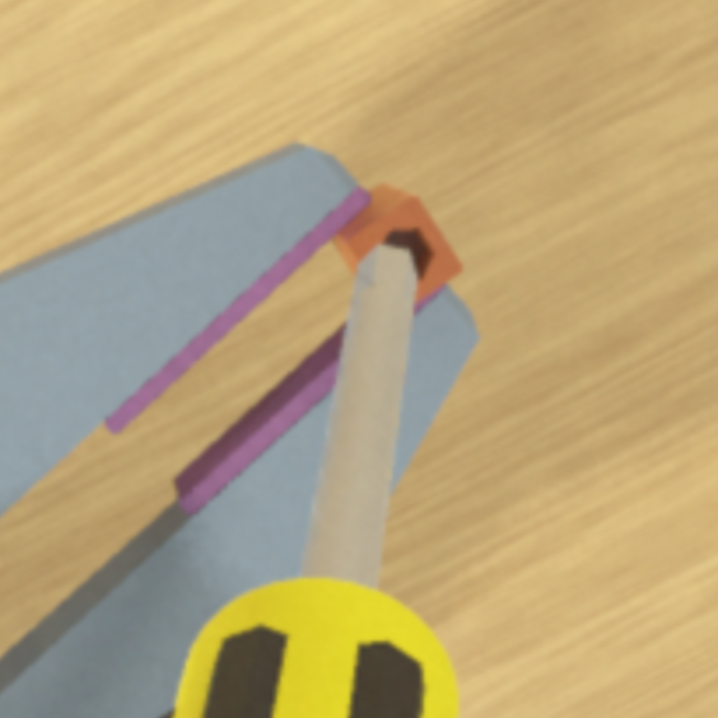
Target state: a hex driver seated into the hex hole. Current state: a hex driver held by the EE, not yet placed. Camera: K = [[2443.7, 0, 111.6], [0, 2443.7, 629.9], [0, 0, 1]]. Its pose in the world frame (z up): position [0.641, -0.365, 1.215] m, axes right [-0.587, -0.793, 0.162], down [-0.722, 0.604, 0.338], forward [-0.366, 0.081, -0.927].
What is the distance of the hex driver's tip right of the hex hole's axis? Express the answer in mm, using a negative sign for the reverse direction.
-3.3
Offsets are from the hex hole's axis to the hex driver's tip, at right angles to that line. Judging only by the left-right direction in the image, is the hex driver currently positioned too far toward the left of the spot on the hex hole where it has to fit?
Yes
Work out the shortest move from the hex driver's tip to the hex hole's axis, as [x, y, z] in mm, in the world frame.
[-1.7, -2.8, 0.4]
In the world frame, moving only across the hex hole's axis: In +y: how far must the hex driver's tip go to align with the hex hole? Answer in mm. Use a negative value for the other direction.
-2.8
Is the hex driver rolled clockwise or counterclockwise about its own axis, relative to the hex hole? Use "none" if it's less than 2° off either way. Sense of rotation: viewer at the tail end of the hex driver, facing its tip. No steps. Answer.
Clockwise
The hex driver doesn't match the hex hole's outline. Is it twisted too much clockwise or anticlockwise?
clockwise
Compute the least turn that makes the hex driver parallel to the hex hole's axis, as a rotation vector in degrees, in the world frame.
[18, 7, -4]
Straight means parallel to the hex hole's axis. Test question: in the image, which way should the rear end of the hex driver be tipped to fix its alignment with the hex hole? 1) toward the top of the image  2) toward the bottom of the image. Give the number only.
1
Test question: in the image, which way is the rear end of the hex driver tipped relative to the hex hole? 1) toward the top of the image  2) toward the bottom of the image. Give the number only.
2
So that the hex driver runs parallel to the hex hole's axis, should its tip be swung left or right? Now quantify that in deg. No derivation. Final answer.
10° left
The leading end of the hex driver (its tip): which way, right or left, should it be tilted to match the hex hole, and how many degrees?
Left, 10°
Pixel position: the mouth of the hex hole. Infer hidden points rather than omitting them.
[405, 255]
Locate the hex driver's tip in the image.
[387, 270]
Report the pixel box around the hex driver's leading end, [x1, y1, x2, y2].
[359, 243, 416, 296]
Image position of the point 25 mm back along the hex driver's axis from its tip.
[369, 386]
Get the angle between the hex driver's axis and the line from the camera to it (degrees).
22
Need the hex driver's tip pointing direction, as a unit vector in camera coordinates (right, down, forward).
[0.16, -0.50, 0.85]
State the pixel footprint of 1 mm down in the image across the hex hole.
10.7
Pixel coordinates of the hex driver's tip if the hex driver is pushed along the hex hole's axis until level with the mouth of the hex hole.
[370, 258]
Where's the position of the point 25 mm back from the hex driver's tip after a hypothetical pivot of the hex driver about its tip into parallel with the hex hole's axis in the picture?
[428, 297]
